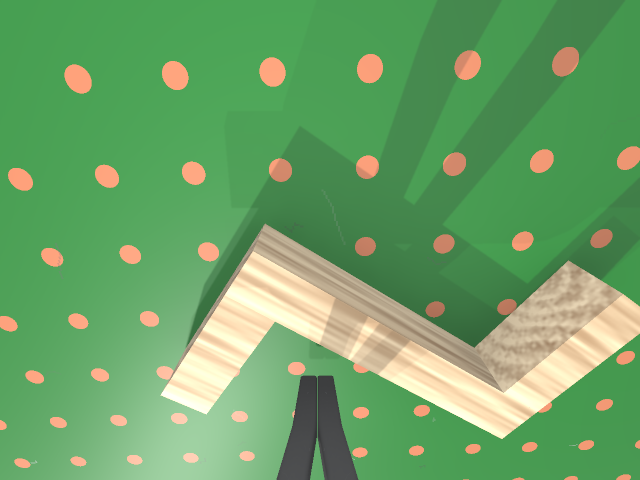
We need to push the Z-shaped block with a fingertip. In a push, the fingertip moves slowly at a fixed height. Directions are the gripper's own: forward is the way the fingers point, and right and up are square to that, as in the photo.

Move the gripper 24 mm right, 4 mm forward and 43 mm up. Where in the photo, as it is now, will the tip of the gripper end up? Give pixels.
(387, 290)

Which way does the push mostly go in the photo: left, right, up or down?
up

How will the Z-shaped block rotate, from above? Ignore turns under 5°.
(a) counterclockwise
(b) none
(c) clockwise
c
